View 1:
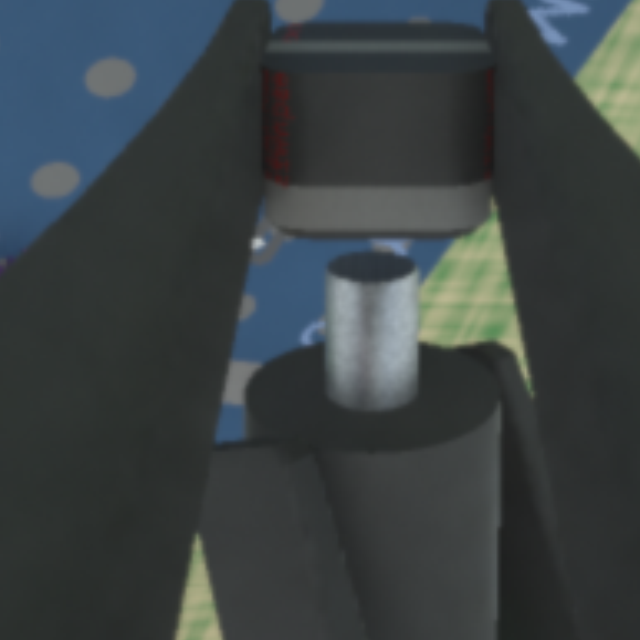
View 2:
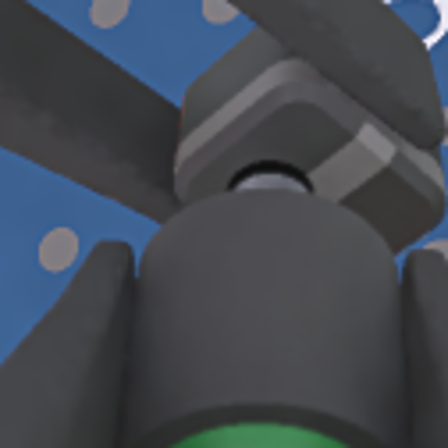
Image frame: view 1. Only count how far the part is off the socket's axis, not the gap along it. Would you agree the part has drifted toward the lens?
Yes
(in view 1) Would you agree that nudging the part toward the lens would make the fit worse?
Yes
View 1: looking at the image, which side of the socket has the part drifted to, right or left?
right
